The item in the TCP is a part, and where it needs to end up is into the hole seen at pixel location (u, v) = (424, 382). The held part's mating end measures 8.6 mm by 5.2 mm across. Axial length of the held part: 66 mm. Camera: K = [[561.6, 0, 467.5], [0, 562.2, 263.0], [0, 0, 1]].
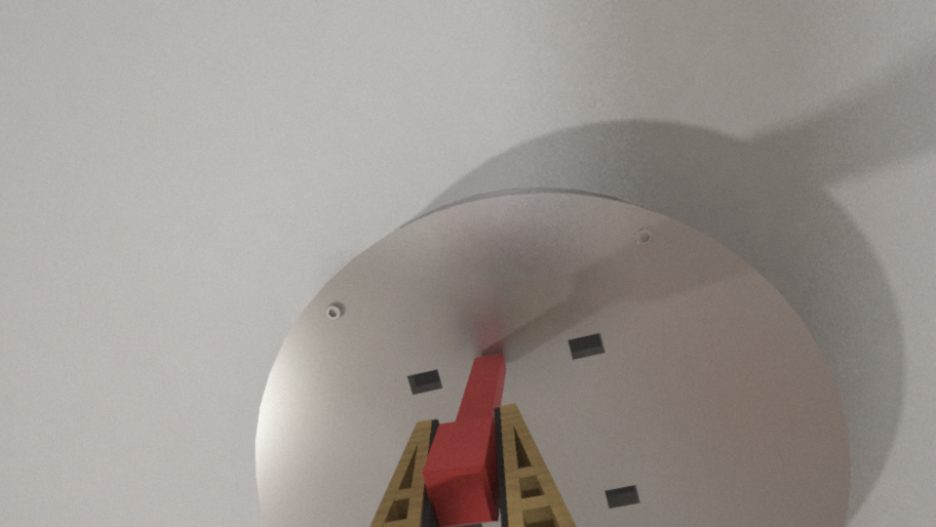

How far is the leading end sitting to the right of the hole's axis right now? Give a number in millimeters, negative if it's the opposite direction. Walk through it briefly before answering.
Leading end at (490, 362), hole at (424, 382)
Gap along the axis ≈ 1.7 mm
Pushed straight in, it lands at (490, 360)
Its miss has a component of 58.2 px right
Scale that way ≈ 3.29 px/mm
Offset = 58.2 / 3.29 = 17.7 mm
Final answer: 17.7

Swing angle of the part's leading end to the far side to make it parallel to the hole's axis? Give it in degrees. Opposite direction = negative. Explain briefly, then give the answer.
Leading end at (490, 362)
50 mm back along its center line: (469, 454)
If it were straight, that would be at (480, 447)
The difference has a component of 8.9 px to the far side
At about 4.33 px/mm, that's 8.9 / 4.33 = 2.1 mm
Its tail end leans asin(2.1 / 50) = 2° that way, so its leading end points to the near side
Final answer: 2

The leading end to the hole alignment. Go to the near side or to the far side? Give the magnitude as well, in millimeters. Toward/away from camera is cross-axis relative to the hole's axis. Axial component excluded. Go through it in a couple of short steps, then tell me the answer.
Leading end at (490, 362), hole at (424, 382)
Gap along the axis ≈ 1.7 mm
Pushed straight in, it lands at (490, 360)
Its miss has a component of 38.2 px to the near side
Scale that way ≈ 3.1 px/mm
Offset = 38.2 / 3.1 = 12.3 mm
Final answer: 12.3 mm to the far side

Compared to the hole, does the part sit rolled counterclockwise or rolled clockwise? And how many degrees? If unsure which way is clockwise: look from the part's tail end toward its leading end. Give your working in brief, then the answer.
Across its leading end, its midline runs from (478, 364) to (502, 360)
Matched to the hole, that would run from (478, 365) to (502, 360)
So it's rolled about 2° clockwise
Final answer: 2° clockwise

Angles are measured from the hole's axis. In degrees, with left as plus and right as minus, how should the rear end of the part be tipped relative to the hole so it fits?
-2°

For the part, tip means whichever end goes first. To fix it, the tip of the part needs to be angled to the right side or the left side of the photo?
It needs to be angled to the left side.
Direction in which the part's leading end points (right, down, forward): [0.13, -0.22, 0.97]
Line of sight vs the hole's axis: 24°
